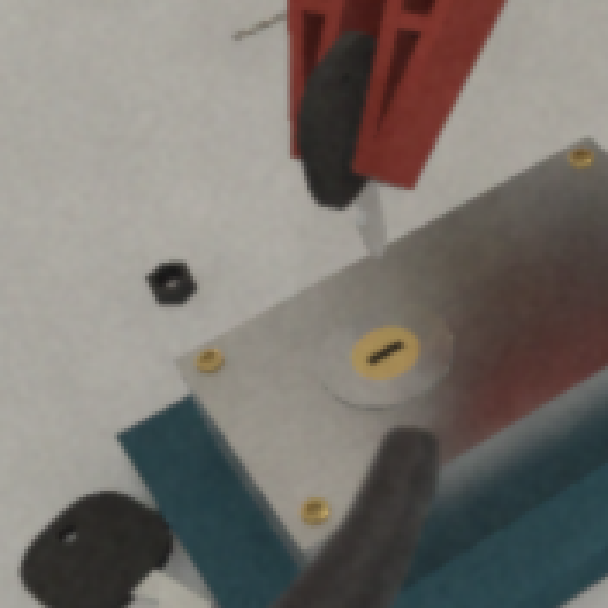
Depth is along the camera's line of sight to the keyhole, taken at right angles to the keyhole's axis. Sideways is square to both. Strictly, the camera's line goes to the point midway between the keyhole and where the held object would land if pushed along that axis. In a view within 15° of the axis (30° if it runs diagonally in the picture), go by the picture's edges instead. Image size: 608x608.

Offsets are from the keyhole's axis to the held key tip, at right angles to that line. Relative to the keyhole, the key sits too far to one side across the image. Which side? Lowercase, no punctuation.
right
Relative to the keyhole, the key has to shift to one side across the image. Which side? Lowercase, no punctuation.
left
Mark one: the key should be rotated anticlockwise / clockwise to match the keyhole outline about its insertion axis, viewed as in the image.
clockwise
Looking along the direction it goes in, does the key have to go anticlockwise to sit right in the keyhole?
No
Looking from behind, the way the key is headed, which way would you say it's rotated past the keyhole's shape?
Counterclockwise.
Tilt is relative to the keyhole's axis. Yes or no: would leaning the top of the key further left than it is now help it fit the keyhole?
yes
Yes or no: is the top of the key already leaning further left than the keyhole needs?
no
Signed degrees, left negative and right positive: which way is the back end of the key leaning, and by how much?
+3.5°
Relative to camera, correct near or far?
Near
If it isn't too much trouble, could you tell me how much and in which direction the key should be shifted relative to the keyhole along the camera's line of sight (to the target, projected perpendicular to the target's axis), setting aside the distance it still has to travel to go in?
10 mm toward the camera
